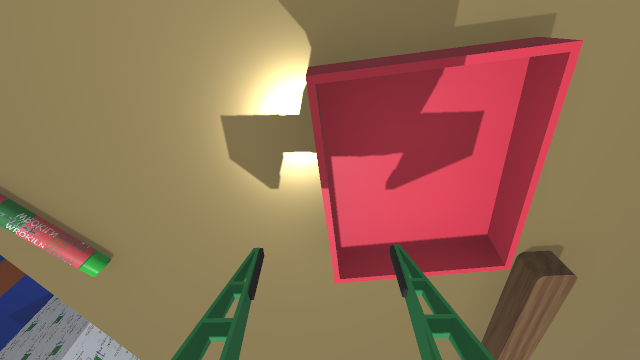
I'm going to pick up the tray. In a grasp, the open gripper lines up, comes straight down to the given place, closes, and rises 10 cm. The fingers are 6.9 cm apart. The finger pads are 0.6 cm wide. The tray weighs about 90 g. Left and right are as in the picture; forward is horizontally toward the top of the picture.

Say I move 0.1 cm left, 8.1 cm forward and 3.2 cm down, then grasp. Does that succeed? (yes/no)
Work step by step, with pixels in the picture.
Open fingertips: (257, 86) and (394, 82)
Their height above the table: 1.5 cm
Way in: clear.
The fingers overlap it by 1.3 cm from their tips.
Width at the pads: 1.6 cm
Once gripped, the pads press on it head-on.
Weight: about 90 g
Center of mass: (417, 175), 8.5 cm horizontally from the middle of where it's gripped
The pads can hold that.
Answer: yes

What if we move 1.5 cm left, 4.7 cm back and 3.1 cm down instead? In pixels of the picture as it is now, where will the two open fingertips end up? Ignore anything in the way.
(258, 266) and (352, 264)

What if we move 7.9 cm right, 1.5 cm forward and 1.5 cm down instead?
(403, 214) and (526, 211)
